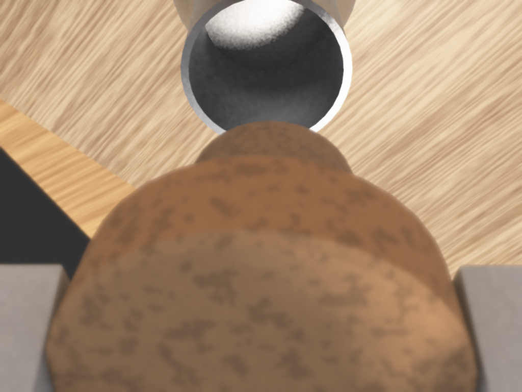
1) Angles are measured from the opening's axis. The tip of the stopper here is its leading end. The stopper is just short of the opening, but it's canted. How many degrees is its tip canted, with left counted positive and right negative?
-3°
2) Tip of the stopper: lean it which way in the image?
Left
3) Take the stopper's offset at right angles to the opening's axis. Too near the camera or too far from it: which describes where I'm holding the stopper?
Too far from it.
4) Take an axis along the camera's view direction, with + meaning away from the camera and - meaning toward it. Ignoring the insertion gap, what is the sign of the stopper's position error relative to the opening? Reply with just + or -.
+
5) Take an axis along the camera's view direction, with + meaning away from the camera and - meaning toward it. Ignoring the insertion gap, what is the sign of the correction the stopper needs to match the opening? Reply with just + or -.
-
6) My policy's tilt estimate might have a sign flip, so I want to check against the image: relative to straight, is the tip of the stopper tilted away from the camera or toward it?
The tip is tilted away from the camera.
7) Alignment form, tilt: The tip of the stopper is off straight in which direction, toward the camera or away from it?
The tip is off straight by 2° away from the camera.
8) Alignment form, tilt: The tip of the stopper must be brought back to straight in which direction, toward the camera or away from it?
The tip must be brought back 2° toward the camera.
